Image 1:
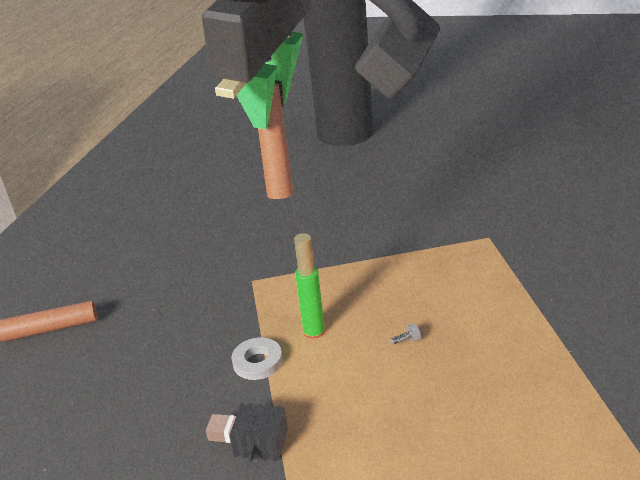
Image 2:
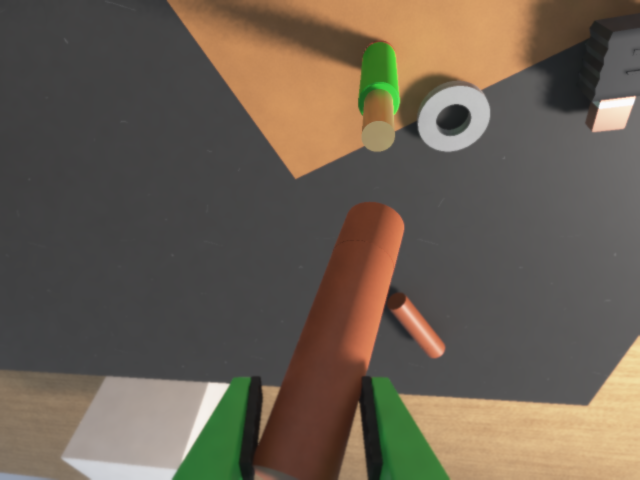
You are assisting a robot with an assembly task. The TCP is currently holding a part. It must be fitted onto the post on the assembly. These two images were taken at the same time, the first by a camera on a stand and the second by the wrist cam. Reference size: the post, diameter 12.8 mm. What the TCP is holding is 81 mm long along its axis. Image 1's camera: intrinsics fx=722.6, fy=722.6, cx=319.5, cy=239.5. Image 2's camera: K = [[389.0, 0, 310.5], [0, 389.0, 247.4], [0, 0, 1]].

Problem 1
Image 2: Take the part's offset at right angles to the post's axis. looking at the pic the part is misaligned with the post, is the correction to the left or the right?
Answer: to the right
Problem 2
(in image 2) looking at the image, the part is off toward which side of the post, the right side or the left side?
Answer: the left side
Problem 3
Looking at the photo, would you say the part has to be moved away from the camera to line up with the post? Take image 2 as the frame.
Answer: No
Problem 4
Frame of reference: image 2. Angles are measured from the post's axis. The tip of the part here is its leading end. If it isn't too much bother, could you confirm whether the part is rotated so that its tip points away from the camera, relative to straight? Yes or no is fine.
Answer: No
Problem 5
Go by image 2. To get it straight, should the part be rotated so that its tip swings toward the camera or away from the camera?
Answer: Away from the camera
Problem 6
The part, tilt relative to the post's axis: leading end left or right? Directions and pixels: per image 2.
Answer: Right
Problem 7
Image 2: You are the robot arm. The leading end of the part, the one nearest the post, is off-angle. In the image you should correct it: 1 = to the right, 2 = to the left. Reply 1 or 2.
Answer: 2
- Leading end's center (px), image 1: (280, 195)
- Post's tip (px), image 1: (302, 237)
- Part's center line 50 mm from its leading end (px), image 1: (271, 129)
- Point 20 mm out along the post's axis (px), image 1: (299, 216)
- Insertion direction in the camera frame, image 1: [0.09, 0.83, 0.56]
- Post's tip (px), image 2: (378, 136)
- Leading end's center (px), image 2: (374, 223)
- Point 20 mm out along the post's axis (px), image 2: (377, 163)
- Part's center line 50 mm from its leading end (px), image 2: (332, 353)
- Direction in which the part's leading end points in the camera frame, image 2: [0.32, -0.71, 0.62]
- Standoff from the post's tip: 37.0 mm
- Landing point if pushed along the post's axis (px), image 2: (375, 167)
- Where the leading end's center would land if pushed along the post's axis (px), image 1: (286, 236)
